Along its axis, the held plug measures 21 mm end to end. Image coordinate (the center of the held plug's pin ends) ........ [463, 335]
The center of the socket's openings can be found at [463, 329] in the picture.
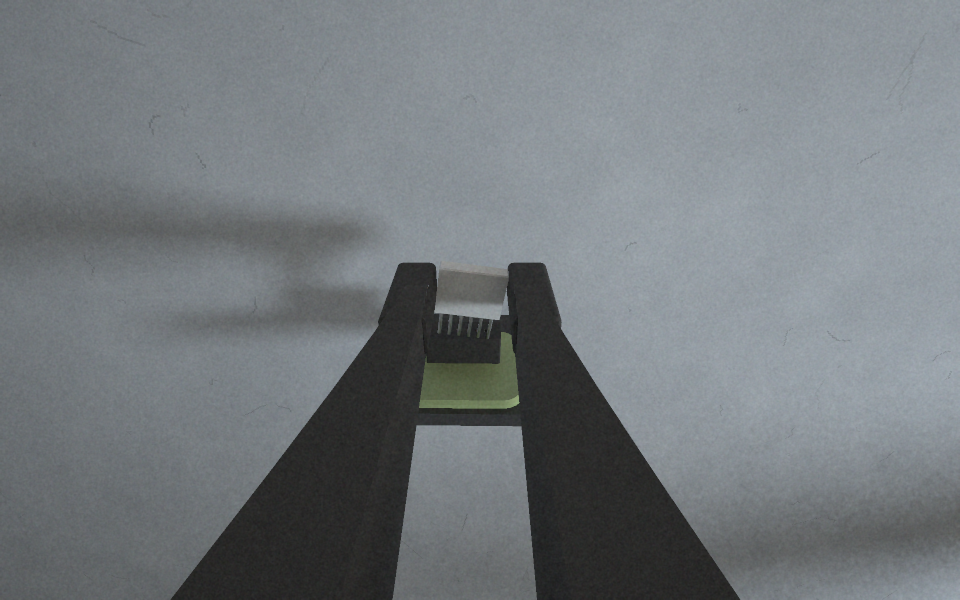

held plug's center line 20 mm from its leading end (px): [473, 272]
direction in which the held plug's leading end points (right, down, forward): [-0.15, 0.78, 0.60]
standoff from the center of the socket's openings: 1.1 mm
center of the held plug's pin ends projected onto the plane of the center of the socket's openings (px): [463, 338]
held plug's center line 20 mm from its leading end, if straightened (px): [462, 268]

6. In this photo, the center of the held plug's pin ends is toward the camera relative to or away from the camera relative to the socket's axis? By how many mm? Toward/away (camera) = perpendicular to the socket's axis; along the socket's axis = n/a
toward, 3.6 mm

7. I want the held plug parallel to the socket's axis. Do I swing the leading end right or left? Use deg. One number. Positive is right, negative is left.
7

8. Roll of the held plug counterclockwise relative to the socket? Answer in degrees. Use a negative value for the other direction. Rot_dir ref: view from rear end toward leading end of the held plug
0

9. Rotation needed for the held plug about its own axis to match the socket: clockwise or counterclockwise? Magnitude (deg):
0 degrees

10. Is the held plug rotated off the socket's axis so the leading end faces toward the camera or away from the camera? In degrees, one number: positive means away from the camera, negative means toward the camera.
5
